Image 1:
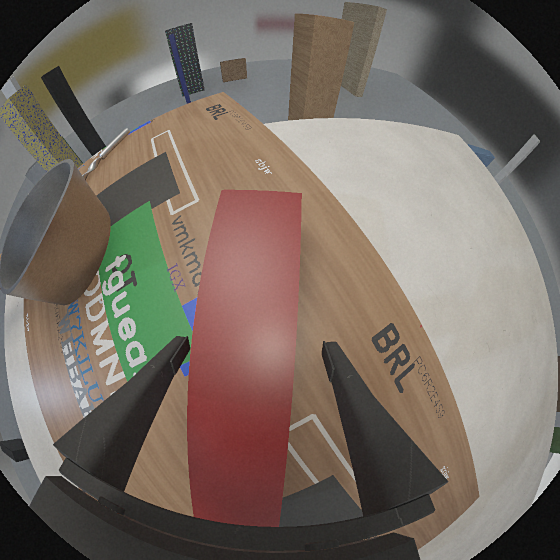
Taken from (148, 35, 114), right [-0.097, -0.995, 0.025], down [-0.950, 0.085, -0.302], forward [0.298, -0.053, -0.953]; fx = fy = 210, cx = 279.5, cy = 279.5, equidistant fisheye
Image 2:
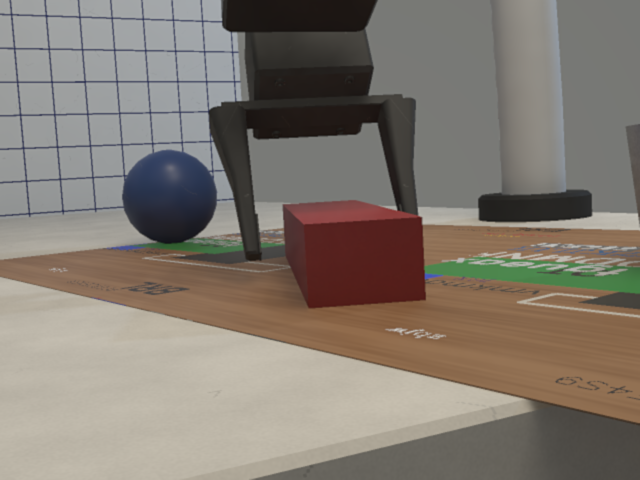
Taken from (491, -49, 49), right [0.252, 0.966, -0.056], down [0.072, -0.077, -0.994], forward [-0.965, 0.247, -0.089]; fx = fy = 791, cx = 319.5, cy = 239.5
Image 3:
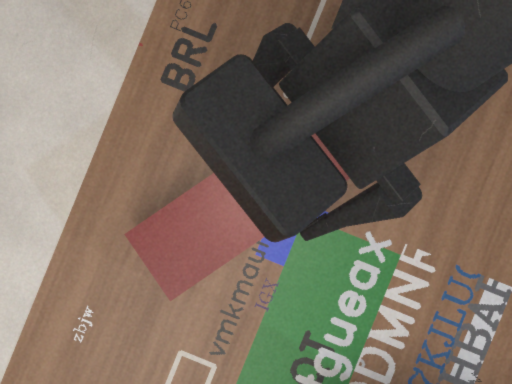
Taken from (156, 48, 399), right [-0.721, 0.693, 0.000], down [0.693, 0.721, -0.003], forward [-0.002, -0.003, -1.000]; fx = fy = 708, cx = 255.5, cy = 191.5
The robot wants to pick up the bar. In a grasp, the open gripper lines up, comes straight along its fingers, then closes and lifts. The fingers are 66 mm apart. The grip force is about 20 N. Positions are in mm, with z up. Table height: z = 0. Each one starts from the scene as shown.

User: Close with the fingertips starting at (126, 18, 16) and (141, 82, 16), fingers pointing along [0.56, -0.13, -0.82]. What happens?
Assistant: It's held firmly, and lifts cleanly.

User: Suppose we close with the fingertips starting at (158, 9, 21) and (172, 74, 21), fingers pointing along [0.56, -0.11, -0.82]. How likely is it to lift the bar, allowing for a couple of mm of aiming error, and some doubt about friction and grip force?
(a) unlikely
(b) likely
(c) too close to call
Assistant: b

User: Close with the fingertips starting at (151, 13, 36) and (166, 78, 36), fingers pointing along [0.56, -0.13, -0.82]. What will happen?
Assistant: The fingers miss it, and close on air.

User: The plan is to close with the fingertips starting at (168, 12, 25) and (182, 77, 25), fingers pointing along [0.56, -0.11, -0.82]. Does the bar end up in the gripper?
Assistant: Yes.

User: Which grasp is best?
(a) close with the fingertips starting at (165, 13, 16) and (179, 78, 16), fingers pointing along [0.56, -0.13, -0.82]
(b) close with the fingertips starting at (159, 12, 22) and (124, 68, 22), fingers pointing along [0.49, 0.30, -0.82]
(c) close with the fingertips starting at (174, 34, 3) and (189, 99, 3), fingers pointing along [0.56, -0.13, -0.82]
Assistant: (a)

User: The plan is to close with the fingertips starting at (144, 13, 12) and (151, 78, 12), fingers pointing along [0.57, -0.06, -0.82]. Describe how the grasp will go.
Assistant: It's held firmly, and lifts cleanly.

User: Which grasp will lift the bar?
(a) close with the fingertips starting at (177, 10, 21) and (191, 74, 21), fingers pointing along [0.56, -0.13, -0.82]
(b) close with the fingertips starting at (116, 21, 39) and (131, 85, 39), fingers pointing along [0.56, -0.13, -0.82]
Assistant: (a)
